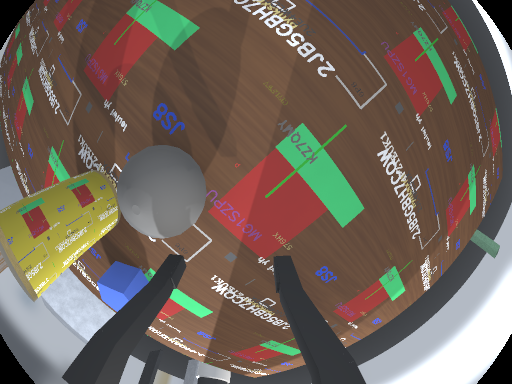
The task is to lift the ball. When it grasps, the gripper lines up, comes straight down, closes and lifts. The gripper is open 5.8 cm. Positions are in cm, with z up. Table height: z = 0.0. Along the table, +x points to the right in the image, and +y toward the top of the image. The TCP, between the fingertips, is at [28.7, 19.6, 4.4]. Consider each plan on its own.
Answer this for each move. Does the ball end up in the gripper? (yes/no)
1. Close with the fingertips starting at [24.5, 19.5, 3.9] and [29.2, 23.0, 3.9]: no
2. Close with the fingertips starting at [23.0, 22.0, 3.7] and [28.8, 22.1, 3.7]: no
